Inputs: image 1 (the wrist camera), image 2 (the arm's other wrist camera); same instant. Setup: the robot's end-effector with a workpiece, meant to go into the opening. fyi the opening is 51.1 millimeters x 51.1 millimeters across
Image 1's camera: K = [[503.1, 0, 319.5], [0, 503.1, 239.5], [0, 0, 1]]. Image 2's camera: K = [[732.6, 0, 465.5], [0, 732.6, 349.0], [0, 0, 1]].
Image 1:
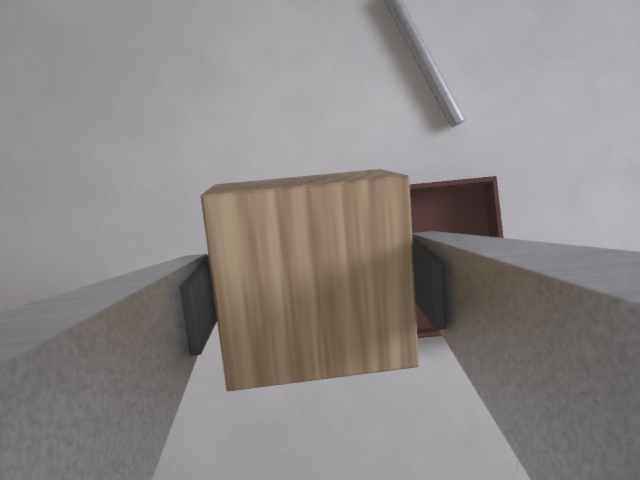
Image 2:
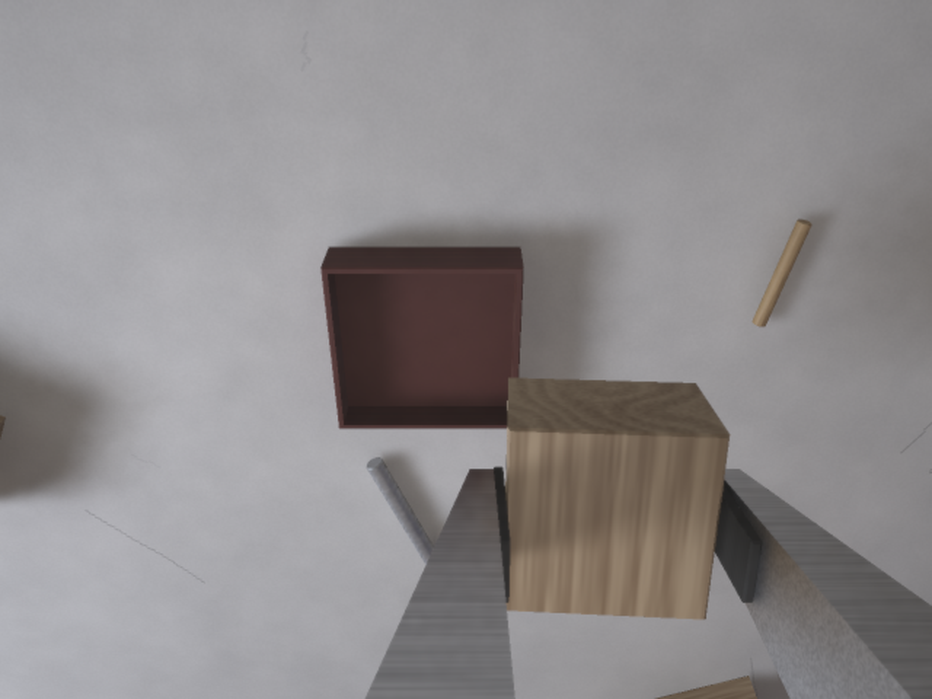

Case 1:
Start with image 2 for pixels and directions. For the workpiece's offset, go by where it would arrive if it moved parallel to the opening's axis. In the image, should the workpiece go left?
Yes
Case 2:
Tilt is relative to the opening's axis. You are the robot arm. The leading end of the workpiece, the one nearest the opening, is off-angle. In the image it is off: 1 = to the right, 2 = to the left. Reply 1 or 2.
1
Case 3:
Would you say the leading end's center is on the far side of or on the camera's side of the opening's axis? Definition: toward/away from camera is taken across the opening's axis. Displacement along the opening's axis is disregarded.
Far side
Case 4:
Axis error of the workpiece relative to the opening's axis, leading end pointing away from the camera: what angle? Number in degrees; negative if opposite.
+14
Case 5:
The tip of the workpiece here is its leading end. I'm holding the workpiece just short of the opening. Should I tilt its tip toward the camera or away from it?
Toward the camera.
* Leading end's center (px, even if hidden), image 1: [305, 256]
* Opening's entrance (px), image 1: [429, 259]
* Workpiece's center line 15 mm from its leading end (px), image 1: [310, 270]
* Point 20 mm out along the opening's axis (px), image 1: [444, 259]
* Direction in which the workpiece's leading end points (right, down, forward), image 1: [-0.10, -0.19, 0.98]
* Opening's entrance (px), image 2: [425, 354]
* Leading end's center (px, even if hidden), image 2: [595, 462]
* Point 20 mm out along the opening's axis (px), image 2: [421, 394]
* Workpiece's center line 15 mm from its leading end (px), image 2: [602, 493]
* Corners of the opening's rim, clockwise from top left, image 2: [327, 273], [517, 273], [511, 425], [343, 425]
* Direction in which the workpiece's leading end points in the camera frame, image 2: [0.06, -0.31, 0.95]
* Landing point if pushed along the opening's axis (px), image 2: [573, 369]
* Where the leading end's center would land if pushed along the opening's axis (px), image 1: [306, 257]
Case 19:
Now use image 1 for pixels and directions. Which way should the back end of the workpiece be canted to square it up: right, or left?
It should be canted left.
